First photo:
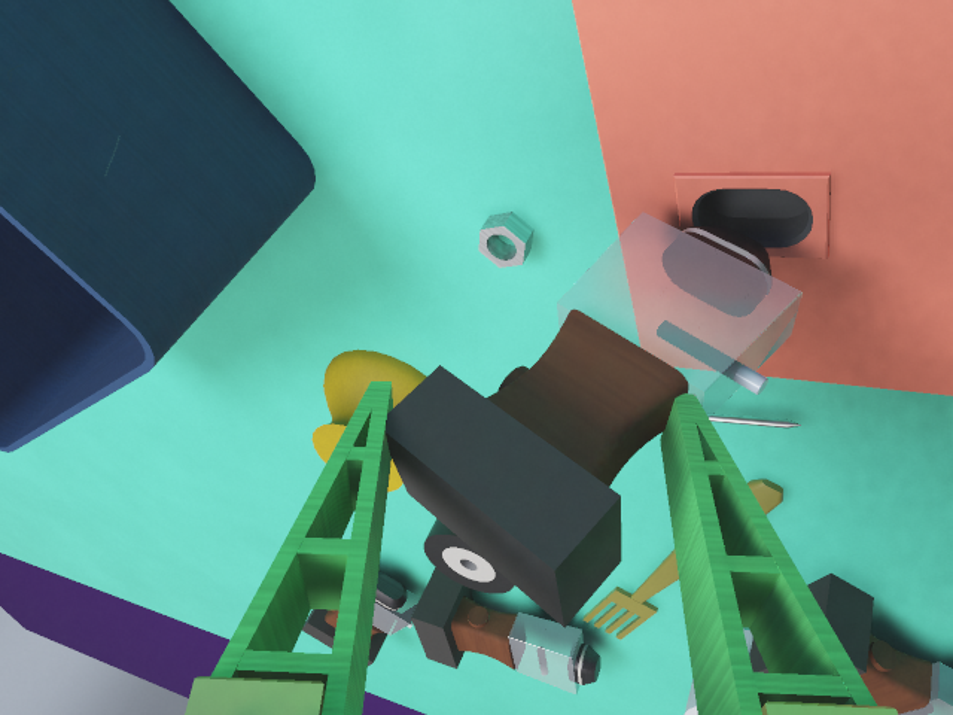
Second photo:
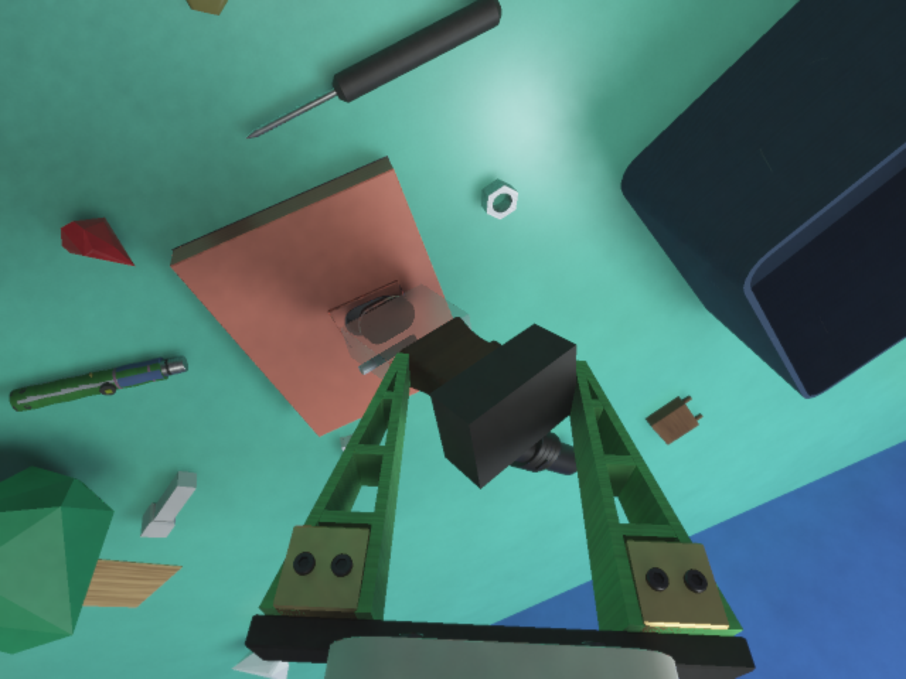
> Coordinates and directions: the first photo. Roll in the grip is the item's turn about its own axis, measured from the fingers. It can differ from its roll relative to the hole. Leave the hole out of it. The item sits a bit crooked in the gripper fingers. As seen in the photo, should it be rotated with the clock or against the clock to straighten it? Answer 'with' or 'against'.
with
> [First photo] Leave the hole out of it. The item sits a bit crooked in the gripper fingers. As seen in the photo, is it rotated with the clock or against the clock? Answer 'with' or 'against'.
against
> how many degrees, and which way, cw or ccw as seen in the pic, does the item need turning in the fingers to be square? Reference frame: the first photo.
13° cw
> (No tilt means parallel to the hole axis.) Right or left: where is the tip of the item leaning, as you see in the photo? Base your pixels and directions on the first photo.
right
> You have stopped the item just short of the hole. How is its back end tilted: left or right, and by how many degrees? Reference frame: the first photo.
Left, 22°
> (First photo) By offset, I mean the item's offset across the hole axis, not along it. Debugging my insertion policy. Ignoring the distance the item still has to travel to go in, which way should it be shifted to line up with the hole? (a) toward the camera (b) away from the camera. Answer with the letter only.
a
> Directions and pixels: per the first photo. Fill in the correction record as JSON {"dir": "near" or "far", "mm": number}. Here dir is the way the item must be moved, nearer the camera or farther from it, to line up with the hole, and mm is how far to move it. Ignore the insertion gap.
{"dir": "near", "mm": 5.0}
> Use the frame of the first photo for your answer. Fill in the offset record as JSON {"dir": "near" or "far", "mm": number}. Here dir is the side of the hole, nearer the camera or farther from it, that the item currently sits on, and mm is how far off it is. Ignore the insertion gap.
{"dir": "far", "mm": 5.0}
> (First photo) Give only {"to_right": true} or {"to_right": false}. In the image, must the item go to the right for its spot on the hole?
{"to_right": true}
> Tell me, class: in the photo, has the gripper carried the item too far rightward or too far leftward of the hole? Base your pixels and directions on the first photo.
It has carried it too far leftward.
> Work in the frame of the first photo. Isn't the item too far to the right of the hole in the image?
No
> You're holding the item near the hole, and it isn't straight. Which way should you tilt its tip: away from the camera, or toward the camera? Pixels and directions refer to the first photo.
away
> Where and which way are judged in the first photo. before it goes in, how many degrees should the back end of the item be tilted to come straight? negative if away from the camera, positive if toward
+6°
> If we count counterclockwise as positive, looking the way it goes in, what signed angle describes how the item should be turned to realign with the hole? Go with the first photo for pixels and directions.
11°
